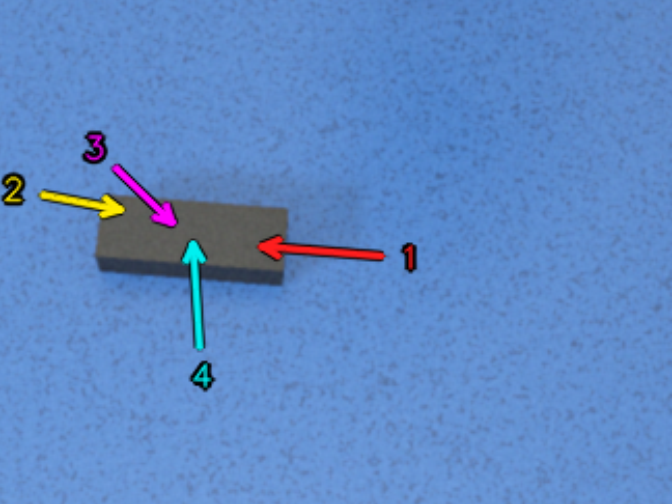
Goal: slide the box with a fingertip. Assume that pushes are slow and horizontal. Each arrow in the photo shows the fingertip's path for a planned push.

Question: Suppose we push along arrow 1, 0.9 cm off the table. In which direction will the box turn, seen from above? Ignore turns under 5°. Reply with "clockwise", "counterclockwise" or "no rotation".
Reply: no rotation
